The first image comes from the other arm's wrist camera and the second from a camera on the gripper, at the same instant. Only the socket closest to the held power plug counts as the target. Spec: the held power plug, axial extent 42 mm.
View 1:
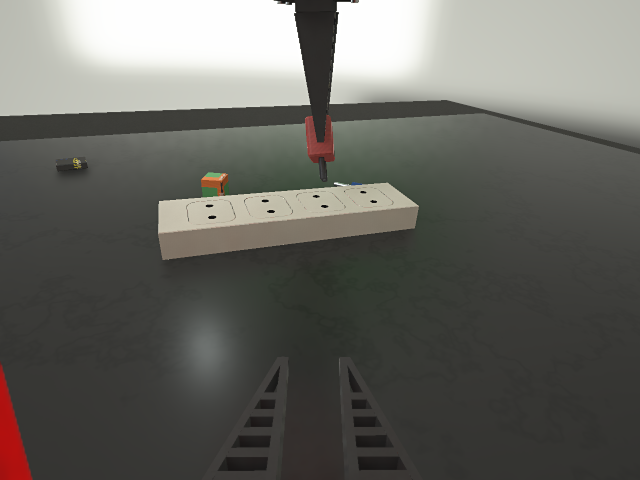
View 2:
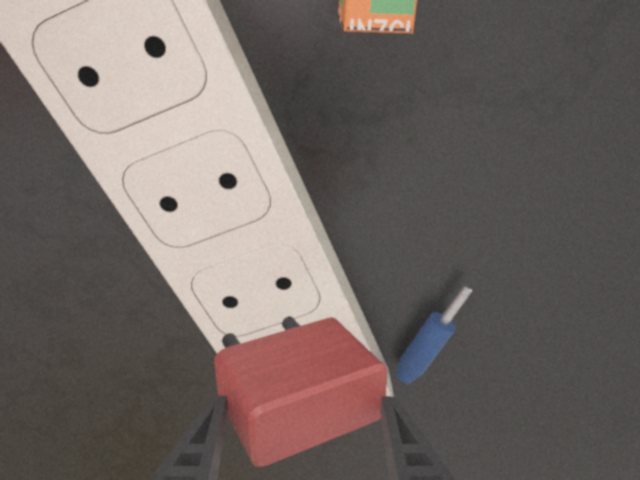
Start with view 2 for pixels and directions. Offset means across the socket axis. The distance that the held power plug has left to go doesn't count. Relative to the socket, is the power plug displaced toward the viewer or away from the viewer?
Away from the viewer
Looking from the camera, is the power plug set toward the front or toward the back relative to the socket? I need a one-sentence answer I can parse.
It is set toward the back.
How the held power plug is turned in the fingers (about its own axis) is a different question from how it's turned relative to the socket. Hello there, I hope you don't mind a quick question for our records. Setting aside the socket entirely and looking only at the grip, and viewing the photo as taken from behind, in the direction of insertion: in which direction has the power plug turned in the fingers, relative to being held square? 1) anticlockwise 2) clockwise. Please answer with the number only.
1
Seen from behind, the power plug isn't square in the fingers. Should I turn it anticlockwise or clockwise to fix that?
clockwise
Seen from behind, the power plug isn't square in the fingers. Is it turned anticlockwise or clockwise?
anticlockwise
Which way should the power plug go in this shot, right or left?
It should go left.
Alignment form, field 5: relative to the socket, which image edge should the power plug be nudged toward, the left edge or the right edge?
Left edge
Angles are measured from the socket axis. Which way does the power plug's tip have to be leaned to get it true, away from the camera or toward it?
Toward
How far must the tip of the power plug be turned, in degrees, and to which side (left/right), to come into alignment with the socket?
24 degrees, right
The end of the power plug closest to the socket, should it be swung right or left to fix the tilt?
It should be swung right.
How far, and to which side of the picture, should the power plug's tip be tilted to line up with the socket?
24° to the right
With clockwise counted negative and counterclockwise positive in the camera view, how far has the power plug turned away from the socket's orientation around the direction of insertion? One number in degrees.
-23°
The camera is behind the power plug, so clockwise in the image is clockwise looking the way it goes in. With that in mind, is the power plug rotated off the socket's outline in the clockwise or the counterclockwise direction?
It's rotated off in the clockwise direction.
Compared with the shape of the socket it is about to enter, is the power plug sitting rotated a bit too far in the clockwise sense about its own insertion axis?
Yes
